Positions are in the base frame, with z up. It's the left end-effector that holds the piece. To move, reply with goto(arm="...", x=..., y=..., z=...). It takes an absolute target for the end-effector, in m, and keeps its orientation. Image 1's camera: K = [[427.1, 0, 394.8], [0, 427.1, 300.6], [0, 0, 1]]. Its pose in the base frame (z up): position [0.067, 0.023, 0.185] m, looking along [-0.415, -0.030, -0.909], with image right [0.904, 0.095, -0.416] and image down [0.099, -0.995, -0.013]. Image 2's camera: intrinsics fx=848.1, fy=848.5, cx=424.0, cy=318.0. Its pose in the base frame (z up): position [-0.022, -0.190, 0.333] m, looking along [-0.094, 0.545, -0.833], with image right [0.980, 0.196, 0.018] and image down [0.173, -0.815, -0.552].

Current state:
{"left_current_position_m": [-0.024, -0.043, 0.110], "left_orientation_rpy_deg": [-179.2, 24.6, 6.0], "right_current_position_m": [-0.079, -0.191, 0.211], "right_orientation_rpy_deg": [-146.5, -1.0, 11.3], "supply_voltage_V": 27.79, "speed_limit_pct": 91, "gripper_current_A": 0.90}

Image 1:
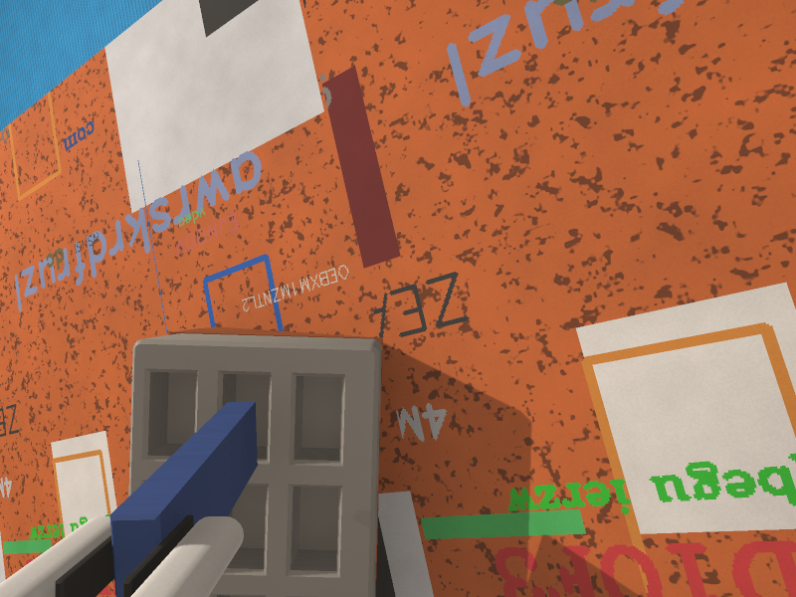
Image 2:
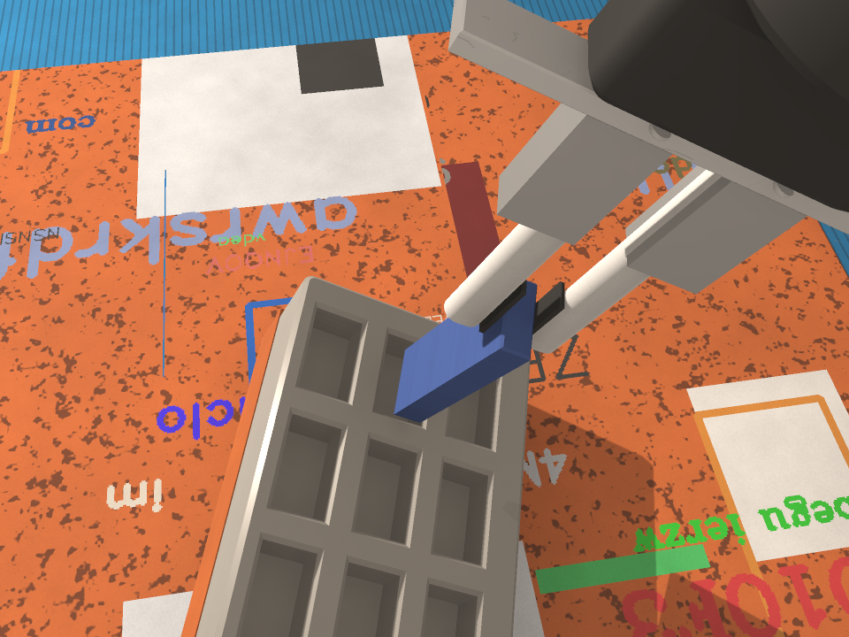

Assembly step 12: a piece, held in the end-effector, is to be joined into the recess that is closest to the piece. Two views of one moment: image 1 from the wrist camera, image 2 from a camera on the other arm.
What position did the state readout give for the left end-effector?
[-0.024, -0.043, 0.110]
